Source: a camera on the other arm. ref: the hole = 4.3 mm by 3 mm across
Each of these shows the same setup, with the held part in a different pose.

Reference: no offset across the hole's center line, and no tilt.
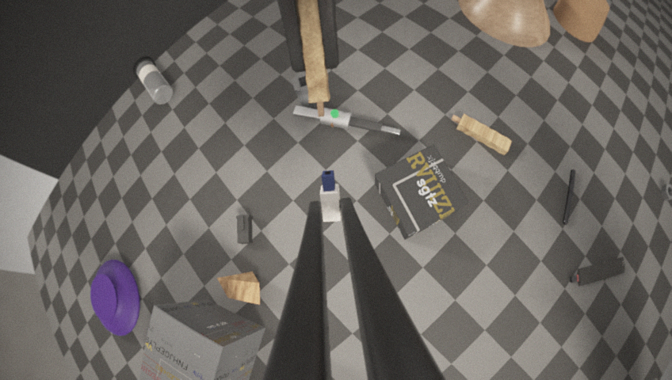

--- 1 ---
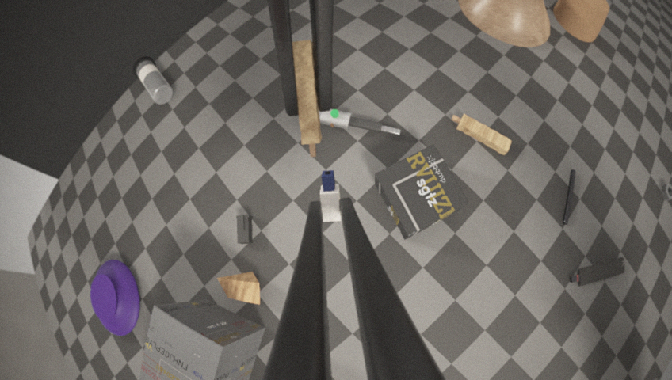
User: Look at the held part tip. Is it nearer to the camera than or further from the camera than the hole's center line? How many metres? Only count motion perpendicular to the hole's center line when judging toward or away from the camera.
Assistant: further, 0.0022 m

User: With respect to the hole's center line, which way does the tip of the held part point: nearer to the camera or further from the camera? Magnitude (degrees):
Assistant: nearer, 3.2 deg

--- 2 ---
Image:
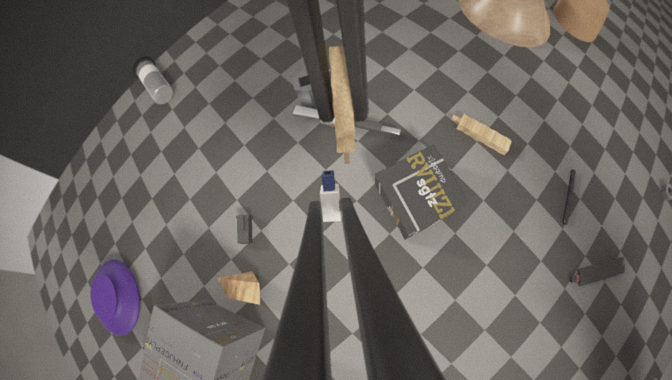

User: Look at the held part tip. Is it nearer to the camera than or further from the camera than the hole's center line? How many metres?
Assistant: nearer, 0.0005 m

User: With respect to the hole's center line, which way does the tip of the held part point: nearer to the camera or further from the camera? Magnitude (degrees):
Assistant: further, 2.4 deg

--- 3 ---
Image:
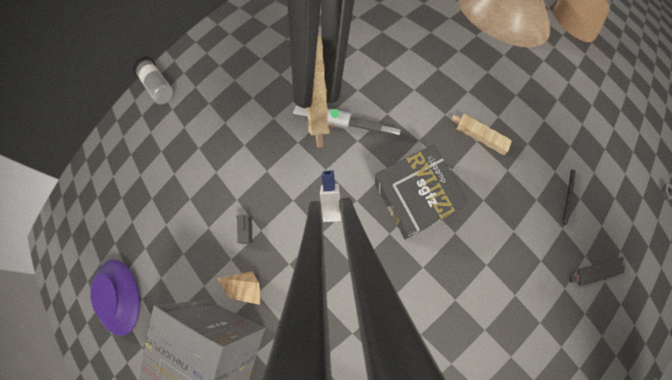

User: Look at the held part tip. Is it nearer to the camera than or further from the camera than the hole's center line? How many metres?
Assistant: further, 0.0089 m

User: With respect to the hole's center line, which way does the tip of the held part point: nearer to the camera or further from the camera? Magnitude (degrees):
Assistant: nearer, 2.7 deg

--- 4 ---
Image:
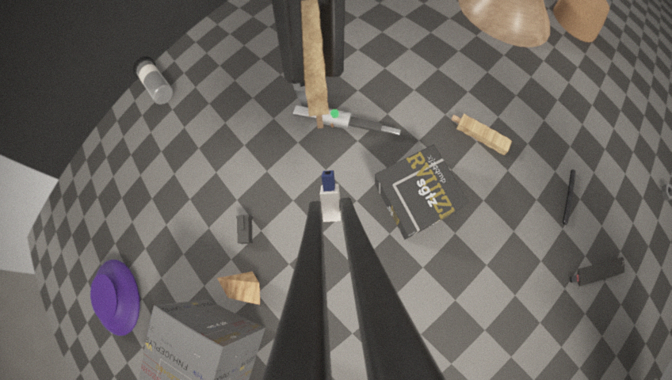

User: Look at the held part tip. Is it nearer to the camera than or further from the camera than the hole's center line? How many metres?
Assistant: nearer, 0.0056 m

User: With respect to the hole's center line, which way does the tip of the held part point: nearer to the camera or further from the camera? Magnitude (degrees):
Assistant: further, 8.9 deg

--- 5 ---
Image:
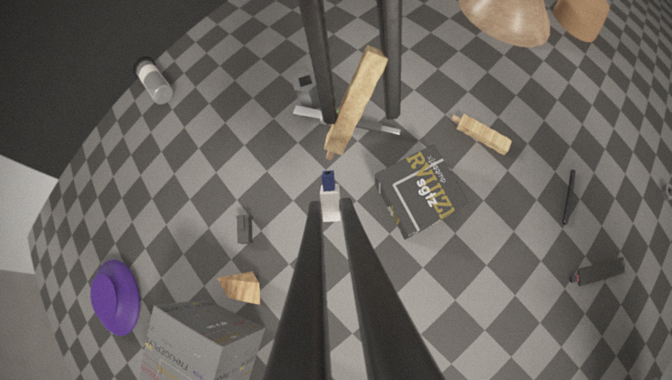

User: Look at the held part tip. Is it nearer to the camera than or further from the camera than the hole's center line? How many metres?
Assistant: nearer, 0.0015 m

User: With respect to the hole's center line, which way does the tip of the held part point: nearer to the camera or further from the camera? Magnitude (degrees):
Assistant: further, 19.4 deg

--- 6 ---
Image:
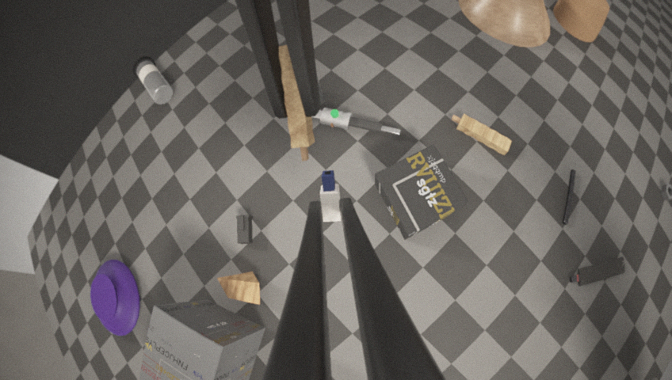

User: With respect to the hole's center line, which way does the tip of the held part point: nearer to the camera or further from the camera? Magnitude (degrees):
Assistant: nearer, 6.1 deg

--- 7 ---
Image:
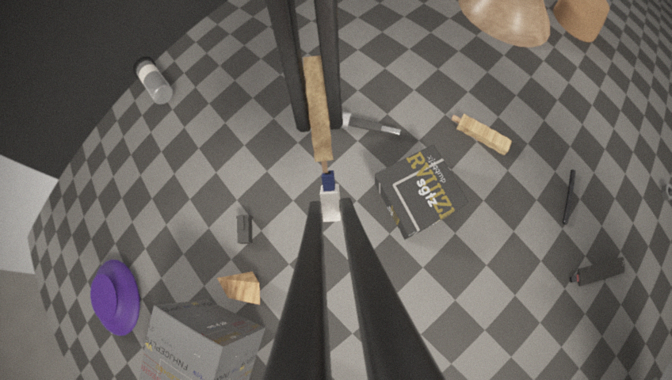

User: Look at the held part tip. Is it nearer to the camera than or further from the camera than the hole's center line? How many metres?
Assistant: nearer, 0.0005 m

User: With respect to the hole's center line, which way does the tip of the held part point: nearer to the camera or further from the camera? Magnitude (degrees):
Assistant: 0.0 deg
